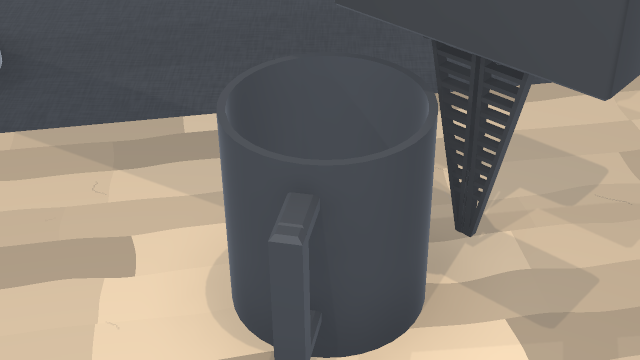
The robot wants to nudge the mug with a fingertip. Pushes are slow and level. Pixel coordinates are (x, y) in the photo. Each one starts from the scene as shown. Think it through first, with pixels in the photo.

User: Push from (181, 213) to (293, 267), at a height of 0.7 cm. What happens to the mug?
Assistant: Center of mass: (325, 224)
Looking along the push, its line passes 0.1 cm left of the center of mass.
That leaves almost no lever to turn it.
Answer: It slides along with almost no turn.

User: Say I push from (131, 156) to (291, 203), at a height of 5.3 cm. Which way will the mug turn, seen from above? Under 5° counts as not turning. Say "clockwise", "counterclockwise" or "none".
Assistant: Center of mass: (325, 224)
Looking along the push, its line passes 0.8 cm right of the center of mass.
Pushing on the right turns it counterclockwise.
Answer: counterclockwise

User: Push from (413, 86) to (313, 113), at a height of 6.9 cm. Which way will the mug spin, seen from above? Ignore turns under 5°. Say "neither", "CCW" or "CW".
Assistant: Center of mass: (325, 224)
Looking along the push, its line passes 3.9 cm right of the center of mass.
Pushing on the right turns it counterclockwise.
Answer: CCW
